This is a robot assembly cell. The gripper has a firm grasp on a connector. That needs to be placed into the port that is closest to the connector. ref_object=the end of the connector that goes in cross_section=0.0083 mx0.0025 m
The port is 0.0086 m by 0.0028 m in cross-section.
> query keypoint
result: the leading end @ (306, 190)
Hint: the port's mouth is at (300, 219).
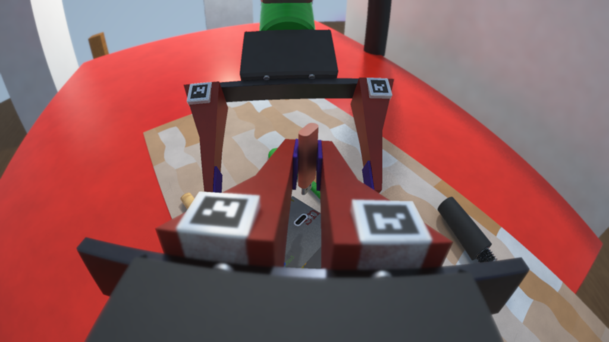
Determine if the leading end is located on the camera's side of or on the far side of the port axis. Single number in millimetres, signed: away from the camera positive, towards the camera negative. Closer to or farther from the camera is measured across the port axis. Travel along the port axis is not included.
7.9
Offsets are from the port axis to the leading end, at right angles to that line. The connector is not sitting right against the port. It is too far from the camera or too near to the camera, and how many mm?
Too far from the camera, by 7.9 mm.
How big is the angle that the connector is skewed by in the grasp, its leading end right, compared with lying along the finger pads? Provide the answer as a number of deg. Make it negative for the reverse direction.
0
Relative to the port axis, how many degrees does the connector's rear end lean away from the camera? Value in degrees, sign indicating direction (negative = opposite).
1
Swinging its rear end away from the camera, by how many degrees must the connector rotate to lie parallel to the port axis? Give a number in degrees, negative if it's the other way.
-1
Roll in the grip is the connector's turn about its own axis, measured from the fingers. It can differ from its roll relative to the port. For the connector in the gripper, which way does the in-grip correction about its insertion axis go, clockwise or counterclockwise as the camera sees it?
counterclockwise
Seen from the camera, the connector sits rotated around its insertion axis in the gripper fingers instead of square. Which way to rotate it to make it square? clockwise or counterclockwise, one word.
counterclockwise
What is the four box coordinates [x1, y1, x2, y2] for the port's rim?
[295, 214, 306, 224]
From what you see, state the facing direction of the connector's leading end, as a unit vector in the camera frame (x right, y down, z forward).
[-0.02, 0.75, 0.66]
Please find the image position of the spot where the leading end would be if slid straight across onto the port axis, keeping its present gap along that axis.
(301, 201)
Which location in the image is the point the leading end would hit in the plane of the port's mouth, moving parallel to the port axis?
(305, 209)
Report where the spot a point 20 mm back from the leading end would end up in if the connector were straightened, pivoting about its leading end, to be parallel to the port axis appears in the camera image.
(307, 163)
